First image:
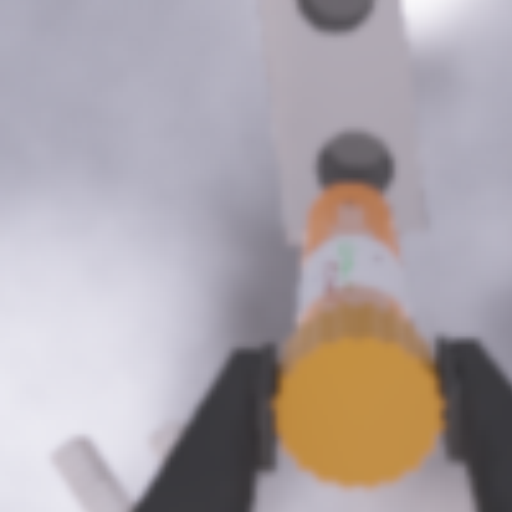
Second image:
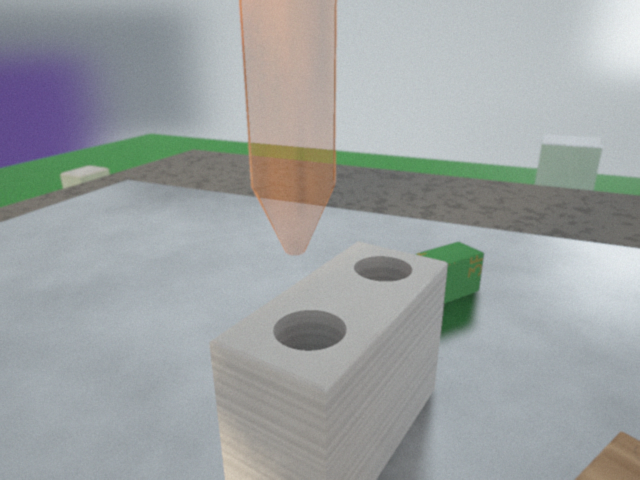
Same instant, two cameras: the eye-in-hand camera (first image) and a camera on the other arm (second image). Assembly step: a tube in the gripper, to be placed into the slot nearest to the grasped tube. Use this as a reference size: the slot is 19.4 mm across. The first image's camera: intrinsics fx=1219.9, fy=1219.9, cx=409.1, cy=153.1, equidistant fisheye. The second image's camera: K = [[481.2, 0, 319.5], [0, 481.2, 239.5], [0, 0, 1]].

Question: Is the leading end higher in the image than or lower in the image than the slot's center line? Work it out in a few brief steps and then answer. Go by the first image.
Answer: Leading end at [349, 205], slot at [354, 169]
Gap along the axis ≈ 23.6 mm
Pushed straight in, it lands at [351, 184]
Its miss has a component of 15.2 px down in the image
Scale that way ≈ 3.97 px/mm
Offset = 15.2 / 3.97 = 3.8 mm
Answer: lower
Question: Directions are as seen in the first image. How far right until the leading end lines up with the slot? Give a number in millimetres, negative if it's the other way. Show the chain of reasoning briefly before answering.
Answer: Leading end at [349, 205], slot at [354, 169]
Gap along the axis ≈ 23.6 mm
Pushed straight in, it lands at [351, 184]
Its miss has a component of 3.5 px left
Scale that way ≈ 4.05 px/mm
Offset = 3.5 / 4.05 = 0.9 mm
Answer: +0.9
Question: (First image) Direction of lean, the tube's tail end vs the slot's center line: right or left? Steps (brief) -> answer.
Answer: Leading end at [349, 205]
50 mm back along its center line: [352, 272]
If it were straight, that would be at [343, 265]
The difference has a component of 8.7 px right
At about 5.3 px/mm, that's 8.7 / 5.3 = 1.6 mm
Its tail end leans asin(1.6 / 50) = 2° that way, so its leading end points left
Answer: right
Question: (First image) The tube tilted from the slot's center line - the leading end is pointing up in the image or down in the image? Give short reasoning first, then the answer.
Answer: Leading end at [349, 205]
50 mm back along its center line: [352, 272]
If it were straight, that would be at [343, 265]
The difference has a component of 7.7 px down in the image
At about 5.09 px/mm, that's 7.7 / 5.09 = 1.5 mm
Its tail end leans asin(1.5 / 50) = 2° that way, so its leading end points up in the image
Answer: up
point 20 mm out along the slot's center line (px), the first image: [353, 186]
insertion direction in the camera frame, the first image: [-0.03, -0.18, 0.98]
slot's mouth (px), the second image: [309, 328]
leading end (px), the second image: [295, 251]
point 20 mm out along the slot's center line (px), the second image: [308, 260]
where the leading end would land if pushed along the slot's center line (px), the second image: [297, 334]
